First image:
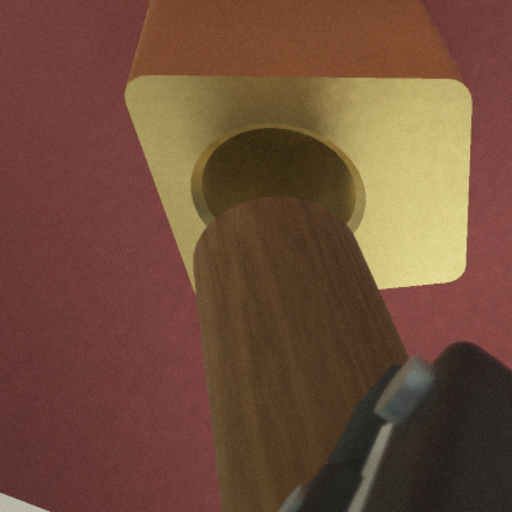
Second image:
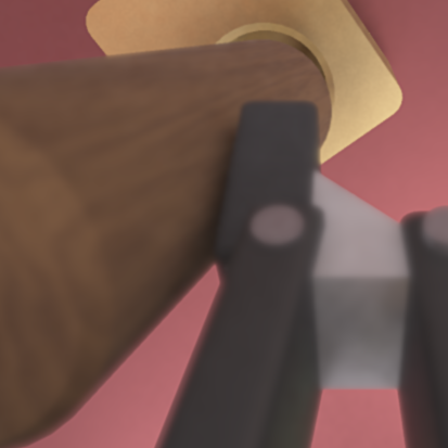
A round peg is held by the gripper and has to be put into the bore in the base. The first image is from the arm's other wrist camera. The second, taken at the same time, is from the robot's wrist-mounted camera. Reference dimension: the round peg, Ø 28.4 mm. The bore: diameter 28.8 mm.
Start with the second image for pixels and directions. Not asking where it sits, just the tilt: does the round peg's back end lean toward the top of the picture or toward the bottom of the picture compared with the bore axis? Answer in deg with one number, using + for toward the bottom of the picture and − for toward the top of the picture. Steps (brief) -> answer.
Tip at [266, 108]
50 mm back along its center line: [179, 153]
If it were straight, that would be at [224, 173]
The difference has a component of 19.5 px toward the top of the picture
At about 6.87 px/mm, that's 19.5 / 6.87 = 2.8 mm
Its back end leans asin(2.8 / 50) = 3° that way, so its tip points toward the bottom of the picture
So: -3
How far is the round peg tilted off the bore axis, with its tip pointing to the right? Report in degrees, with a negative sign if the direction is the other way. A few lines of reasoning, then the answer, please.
Tip at [266, 108]
50 mm back along its center line: [179, 153]
If it were straight, that would be at [224, 173]
The difference has a component of 44.5 px to the left
At about 7.06 px/mm, that's 44.5 / 7.06 = 6.3 mm
Its back end leans asin(6.3 / 50) = 7° that way, so its tip points to the right
So: 7
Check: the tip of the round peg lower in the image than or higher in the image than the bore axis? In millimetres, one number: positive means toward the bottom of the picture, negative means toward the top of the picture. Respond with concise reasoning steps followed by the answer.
Tip at [266, 108], bore at [266, 93]
Gap along the axis ≈ 18.7 mm
Pushed straight in, it lands at [276, 94]
Its miss has a component of 0.3 px toward the bottom of the picture
Scale that way ≈ 4.23 px/mm
Offset = 0.3 / 4.23 = 0.1 mm
So: 0.1
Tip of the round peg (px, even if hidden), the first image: [281, 261]
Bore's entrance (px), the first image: [283, 198]
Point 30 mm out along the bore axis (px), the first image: [290, 292]
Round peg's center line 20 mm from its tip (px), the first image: [299, 326]
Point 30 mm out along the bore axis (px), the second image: [248, 118]
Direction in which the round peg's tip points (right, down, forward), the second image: [0.13, -0.29, 0.95]
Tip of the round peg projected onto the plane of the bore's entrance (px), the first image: [277, 206]
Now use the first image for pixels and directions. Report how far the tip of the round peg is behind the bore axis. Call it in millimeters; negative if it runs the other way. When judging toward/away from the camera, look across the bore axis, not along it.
1.9
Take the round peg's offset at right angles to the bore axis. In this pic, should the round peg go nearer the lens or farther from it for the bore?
Nearer
